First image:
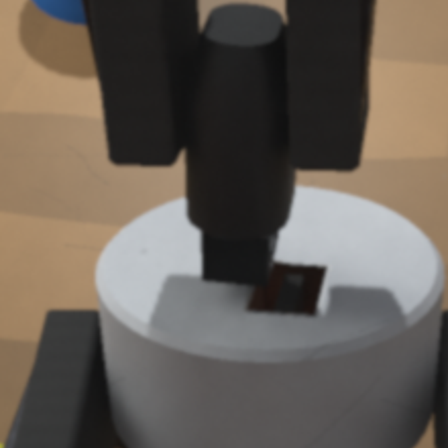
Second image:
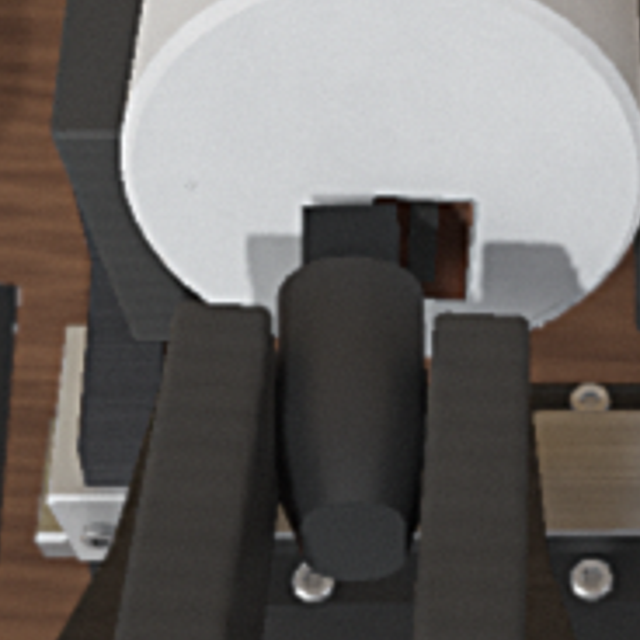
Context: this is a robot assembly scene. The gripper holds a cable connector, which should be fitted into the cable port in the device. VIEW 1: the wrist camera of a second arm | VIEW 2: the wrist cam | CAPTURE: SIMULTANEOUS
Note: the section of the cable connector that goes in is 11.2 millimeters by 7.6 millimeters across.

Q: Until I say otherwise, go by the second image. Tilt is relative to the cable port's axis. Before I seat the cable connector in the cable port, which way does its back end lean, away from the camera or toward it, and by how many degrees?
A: Away from the camera, by 4 degrees.

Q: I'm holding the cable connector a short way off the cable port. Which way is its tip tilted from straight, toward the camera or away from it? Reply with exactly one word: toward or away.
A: toward

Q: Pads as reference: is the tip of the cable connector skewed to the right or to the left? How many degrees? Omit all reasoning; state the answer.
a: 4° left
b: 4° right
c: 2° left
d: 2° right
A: a

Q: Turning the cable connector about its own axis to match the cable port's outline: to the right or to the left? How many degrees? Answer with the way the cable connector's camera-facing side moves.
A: Right, 2°

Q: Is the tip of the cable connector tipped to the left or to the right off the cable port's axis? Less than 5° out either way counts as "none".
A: none

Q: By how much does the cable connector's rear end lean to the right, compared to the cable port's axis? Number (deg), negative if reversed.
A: 3

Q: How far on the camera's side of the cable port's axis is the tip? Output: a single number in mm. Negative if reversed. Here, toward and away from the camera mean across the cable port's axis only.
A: 2

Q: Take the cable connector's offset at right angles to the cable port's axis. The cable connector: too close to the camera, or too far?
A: Too close
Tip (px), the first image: (241, 258)
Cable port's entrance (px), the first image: (288, 287)
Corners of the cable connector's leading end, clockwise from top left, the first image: (217, 230), (279, 236), (267, 288), (201, 282)
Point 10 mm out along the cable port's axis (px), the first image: (288, 210)
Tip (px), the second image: (350, 248)
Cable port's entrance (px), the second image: (422, 250)
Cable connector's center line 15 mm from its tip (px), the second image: (352, 395)
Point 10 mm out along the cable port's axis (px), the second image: (420, 339)
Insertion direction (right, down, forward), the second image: [-0.01, -0.80, 0.60]
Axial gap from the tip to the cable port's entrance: 2 mm
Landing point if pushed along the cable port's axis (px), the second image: (351, 229)
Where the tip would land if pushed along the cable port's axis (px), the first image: (242, 275)

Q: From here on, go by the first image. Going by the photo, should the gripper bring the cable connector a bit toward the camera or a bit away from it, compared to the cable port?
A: A bit toward the camera, 3 mm.

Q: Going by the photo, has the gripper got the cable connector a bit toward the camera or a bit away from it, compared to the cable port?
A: A bit away from the camera, 3 mm.

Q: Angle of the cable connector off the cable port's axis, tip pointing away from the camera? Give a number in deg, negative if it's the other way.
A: 4

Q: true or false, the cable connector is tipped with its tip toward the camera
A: false
